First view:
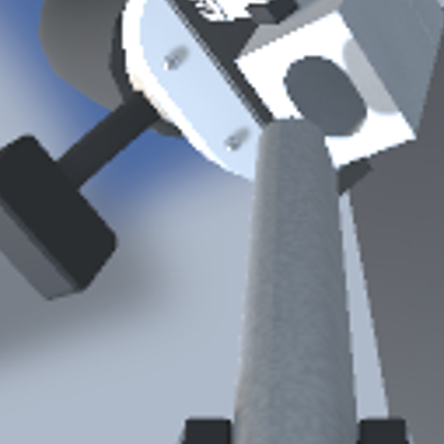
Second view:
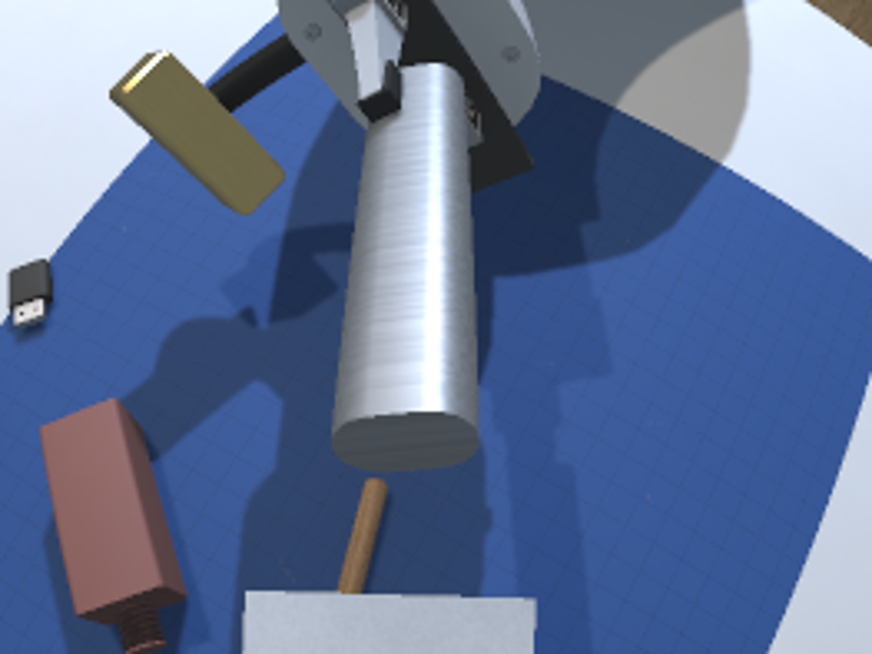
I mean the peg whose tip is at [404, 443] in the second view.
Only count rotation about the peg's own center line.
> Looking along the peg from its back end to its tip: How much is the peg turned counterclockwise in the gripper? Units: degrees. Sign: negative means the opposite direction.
19
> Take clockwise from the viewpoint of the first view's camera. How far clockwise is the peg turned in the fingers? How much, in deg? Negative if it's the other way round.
-19
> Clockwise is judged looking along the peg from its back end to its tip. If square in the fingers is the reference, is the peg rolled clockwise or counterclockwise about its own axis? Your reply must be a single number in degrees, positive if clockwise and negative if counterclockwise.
-19
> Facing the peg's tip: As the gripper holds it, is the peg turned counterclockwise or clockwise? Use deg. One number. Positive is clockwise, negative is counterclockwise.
19
